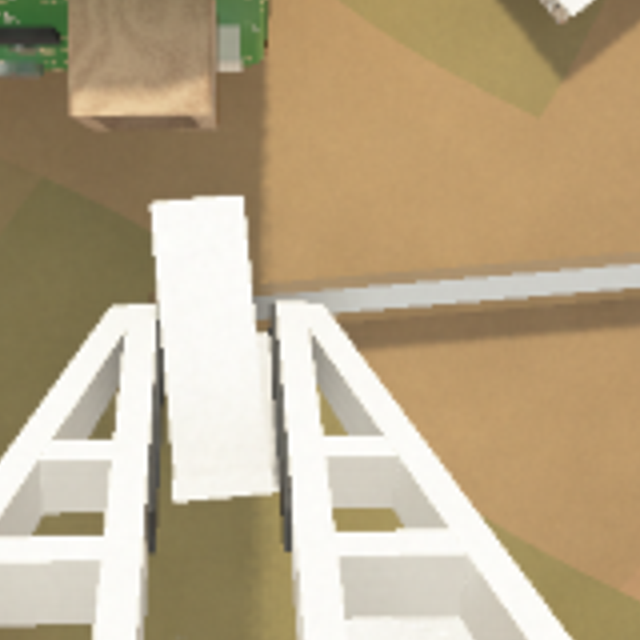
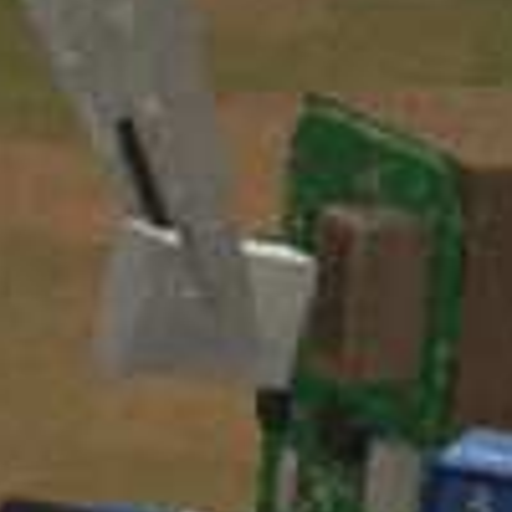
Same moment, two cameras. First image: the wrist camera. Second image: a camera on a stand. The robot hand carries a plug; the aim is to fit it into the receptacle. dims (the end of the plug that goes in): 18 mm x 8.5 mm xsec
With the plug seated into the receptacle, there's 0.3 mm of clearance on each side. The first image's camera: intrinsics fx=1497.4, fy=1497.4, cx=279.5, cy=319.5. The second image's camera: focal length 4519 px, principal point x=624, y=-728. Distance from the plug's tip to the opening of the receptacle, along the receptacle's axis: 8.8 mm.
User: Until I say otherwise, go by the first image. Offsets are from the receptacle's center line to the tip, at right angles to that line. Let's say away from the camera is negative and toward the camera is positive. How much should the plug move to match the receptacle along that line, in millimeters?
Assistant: +2 mm
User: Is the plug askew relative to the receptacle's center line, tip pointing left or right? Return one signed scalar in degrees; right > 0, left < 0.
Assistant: -4.1
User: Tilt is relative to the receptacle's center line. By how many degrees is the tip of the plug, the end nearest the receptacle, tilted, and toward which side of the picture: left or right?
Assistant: 4.1° to the left
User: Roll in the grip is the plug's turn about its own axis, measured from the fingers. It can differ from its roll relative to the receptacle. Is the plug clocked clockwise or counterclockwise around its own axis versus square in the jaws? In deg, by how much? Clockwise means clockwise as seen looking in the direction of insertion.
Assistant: 0.4 degrees counterclockwise
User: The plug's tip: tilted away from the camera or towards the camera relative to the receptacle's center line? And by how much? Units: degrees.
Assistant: 9.6 degrees away
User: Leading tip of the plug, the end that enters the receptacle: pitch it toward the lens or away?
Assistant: Toward the lens
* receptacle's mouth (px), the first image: x=149, y=123
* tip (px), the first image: x=198, y=214
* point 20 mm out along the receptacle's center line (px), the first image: x=152, y=330
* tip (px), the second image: x=287, y=317
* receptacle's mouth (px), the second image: x=331, y=294
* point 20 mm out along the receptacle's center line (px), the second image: x=202, y=300
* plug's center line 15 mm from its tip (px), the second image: x=196, y=306
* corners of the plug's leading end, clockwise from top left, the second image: x=288, y=246, x=318, y=262, x=287, y=389, x=257, y=372
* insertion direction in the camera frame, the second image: [0.86, 0.07, 0.50]
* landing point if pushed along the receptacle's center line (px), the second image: x=344, y=315
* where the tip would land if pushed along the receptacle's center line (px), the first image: x=197, y=123
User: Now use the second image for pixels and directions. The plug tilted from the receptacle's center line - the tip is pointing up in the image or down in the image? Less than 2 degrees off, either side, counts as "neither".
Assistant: down
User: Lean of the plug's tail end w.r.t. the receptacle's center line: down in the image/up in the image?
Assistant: up
